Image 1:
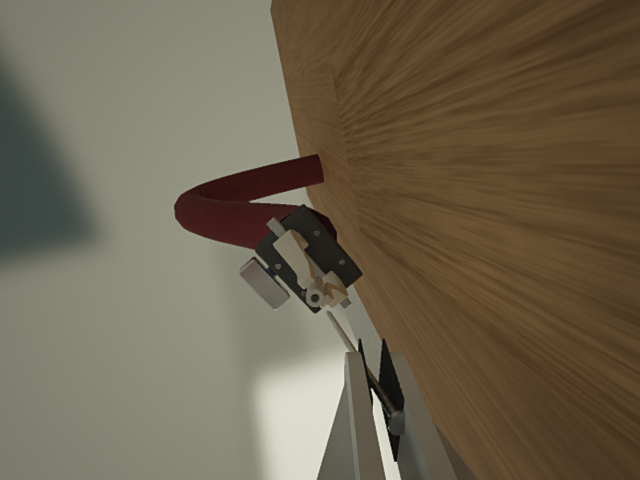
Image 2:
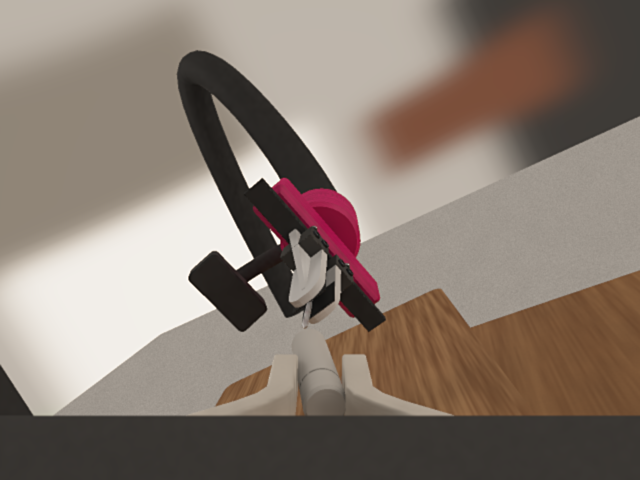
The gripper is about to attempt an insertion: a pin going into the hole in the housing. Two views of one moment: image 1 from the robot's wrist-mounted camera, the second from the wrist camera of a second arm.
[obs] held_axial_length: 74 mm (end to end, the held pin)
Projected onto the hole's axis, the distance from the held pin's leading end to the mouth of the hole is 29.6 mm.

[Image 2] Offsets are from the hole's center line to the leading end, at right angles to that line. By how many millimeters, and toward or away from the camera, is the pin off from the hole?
7.0 mm away from the camera.
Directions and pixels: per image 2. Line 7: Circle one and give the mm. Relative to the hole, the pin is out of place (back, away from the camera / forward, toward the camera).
Back, away from the camera, 7.0 mm
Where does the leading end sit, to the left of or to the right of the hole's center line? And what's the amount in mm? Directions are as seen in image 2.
0.1 mm right
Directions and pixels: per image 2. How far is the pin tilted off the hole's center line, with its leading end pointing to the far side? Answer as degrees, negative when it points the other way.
-10.4
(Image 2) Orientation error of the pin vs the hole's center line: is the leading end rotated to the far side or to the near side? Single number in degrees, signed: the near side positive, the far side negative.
10.4
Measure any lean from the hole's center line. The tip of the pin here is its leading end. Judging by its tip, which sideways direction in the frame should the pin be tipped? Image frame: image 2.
Right
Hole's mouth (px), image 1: [315, 298]
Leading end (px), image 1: [327, 310]
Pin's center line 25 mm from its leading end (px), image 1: [341, 333]
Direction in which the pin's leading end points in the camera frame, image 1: [-0.21, -0.13, 0.97]
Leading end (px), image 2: [304, 328]
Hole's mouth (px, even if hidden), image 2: [308, 344]
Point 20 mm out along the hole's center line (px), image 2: [302, 321]
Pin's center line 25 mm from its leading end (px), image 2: [307, 314]
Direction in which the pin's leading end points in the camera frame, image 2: [-0.02, 0.04, -1.00]
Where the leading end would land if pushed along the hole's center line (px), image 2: [314, 363]
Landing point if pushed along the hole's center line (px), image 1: [325, 293]
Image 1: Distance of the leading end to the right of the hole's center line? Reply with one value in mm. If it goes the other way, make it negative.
6.3
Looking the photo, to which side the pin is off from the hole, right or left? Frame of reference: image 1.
Right
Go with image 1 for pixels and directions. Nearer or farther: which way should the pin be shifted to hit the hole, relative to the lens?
Farther
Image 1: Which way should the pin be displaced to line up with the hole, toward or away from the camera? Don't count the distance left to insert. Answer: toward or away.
away
